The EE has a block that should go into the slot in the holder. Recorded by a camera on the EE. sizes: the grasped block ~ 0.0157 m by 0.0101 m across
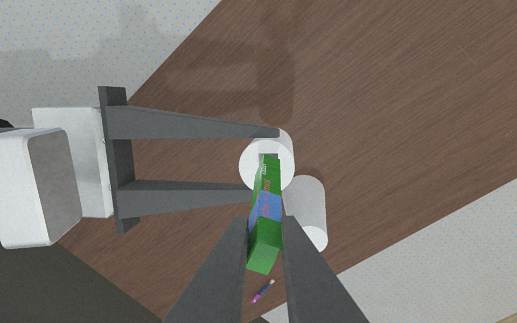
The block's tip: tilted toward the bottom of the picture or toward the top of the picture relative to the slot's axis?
up

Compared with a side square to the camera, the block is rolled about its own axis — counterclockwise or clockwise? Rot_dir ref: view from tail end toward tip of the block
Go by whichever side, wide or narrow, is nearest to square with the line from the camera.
clockwise

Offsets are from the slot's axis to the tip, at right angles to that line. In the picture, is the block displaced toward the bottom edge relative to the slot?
No

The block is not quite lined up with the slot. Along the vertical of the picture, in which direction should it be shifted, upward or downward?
Downward

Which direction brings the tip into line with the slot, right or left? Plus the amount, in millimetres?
left, 0.1 mm

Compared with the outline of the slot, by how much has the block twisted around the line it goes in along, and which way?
Clockwise, 22.2°.

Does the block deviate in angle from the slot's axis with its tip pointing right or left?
left

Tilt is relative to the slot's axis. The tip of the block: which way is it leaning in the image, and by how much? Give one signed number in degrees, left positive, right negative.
2.5°

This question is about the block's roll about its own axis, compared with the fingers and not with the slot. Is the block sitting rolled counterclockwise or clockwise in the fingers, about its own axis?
clockwise

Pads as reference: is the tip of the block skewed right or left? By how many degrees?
right, 2.4 degrees
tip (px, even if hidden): (267, 166)
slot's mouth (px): (268, 167)
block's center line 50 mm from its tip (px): (264, 219)
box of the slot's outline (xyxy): [258, 153, 278, 180]
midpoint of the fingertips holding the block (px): (264, 225)
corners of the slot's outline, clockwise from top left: (258, 153), (278, 153), (278, 180), (259, 180)
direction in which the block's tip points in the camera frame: [0.05, -0.45, 0.89]

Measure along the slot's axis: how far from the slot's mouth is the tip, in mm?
Unclear from nearly end-on: roughly 6 to 26 mm. A look from the side would settle it.
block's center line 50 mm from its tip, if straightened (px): (259, 193)
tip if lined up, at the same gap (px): (267, 171)
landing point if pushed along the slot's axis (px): (268, 162)
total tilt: 14.9 degrees
